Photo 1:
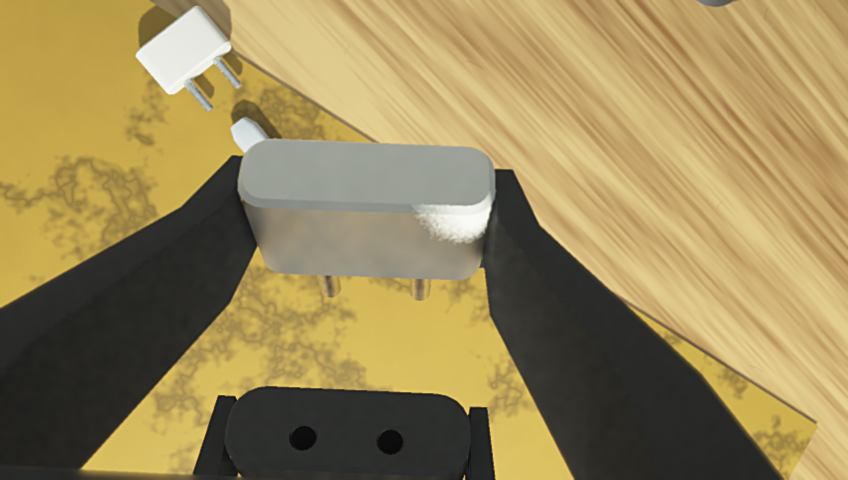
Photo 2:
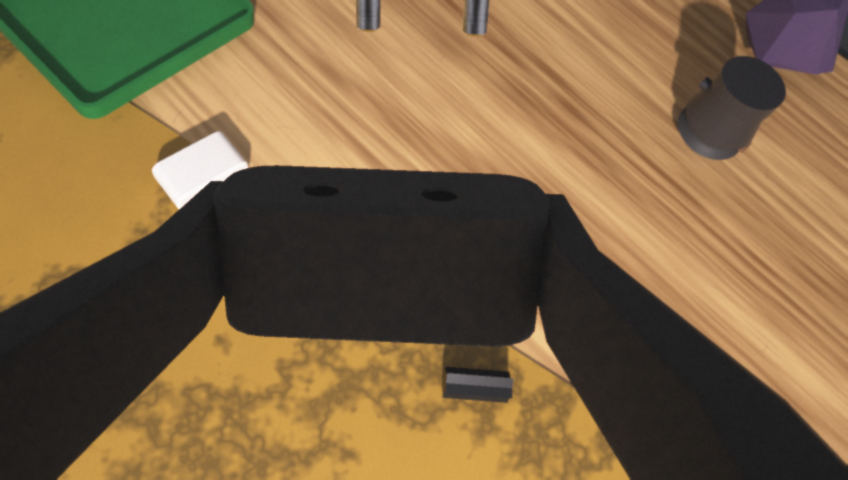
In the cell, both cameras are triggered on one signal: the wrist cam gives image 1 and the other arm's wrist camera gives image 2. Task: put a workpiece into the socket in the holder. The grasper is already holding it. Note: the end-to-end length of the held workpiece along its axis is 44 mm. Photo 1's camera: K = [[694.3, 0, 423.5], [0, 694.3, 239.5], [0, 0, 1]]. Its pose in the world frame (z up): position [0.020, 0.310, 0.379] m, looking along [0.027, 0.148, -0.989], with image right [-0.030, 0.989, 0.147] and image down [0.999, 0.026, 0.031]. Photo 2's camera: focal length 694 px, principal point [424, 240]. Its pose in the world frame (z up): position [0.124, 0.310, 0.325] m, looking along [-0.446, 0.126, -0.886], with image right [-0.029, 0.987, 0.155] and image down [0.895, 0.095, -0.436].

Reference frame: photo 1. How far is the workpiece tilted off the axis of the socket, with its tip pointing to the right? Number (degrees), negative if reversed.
0.7

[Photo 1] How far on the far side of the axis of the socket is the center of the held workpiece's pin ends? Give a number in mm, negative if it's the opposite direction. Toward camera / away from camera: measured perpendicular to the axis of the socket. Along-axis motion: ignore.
23.2
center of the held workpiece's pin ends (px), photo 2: [421, 31]
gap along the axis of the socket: 21.5 mm
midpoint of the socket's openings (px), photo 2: [381, 191]
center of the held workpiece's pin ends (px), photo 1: [375, 291]
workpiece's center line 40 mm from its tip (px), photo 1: [368, 184]
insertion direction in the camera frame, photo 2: [-0.03, 0.91, 0.42]
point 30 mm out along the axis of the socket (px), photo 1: [336, 376]

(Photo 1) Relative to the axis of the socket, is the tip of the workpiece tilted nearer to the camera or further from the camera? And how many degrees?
further, 7.3°

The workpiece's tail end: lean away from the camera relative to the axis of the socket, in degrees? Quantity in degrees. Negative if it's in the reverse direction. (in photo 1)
-7.3
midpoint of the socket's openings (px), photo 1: [346, 438]
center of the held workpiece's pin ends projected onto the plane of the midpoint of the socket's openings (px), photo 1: [378, 340]

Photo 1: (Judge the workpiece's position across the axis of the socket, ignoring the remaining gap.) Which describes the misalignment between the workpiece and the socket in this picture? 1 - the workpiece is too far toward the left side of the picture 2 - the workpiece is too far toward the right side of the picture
2

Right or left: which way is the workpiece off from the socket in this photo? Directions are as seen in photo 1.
It's off to the right.
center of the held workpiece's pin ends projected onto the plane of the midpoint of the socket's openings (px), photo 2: [418, 147]

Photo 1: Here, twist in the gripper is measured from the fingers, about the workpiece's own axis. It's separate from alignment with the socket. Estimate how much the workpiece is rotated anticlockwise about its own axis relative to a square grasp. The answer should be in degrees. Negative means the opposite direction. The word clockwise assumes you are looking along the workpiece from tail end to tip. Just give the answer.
0.8

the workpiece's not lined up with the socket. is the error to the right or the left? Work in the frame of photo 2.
to the right
